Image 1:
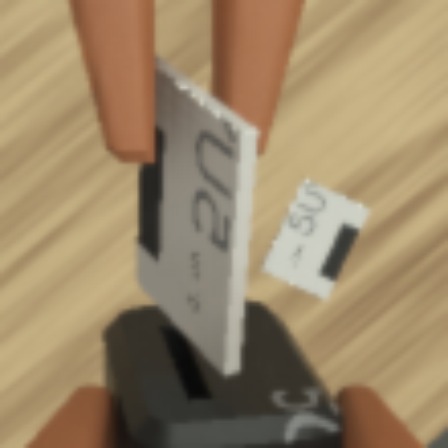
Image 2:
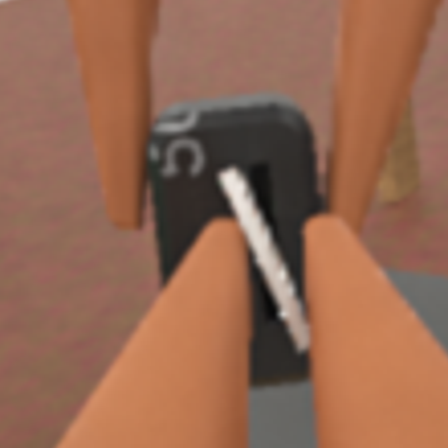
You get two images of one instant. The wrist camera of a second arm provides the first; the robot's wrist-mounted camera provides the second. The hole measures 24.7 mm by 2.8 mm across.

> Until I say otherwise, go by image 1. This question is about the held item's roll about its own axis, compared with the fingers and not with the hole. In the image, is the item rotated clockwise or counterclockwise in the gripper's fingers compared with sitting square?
counterclockwise
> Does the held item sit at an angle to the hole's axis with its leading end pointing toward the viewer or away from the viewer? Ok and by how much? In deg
Away, 11°
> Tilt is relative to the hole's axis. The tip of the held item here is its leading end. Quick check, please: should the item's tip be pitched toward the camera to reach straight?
Yes
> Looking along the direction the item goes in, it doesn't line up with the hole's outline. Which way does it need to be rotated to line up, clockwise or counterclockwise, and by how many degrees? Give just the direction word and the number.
clockwise 19
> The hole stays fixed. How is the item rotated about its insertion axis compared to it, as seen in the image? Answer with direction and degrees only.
counterclockwise 19 degrees
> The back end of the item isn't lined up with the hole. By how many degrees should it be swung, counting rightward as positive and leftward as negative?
-3°
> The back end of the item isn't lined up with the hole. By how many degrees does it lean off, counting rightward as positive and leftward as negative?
+3°
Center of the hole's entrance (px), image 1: (184, 359)
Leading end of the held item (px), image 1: (184, 326)
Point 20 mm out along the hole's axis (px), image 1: (182, 209)
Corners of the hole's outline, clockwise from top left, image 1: (160, 326), (180, 324), (212, 397), (189, 399)
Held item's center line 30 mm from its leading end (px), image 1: (196, 107)
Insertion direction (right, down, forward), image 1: [0.00, 0.95, 0.30]
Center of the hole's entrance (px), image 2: (267, 244)
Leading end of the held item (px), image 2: (268, 249)
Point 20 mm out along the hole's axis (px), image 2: (273, 279)
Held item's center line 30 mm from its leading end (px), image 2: (267, 259)
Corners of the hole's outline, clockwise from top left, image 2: (249, 165), (268, 163), (285, 322), (266, 324)
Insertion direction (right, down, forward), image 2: [-0.05, -0.15, 0.99]
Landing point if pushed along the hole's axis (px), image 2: (267, 242)
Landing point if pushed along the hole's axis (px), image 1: (185, 360)
